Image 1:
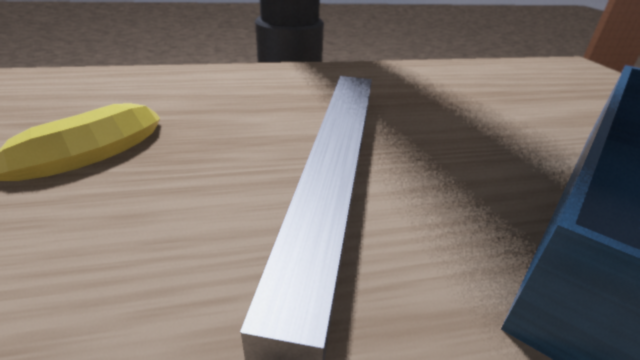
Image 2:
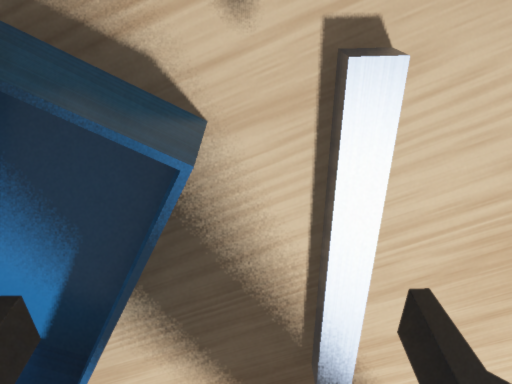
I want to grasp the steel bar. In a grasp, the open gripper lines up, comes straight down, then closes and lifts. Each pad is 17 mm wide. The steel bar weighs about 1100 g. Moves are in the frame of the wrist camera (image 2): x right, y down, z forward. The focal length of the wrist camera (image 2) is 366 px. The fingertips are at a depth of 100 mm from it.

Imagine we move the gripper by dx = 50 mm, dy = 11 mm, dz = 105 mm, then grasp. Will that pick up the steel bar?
No

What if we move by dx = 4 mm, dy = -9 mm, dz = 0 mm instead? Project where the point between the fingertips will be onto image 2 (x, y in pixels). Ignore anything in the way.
(232, 282)
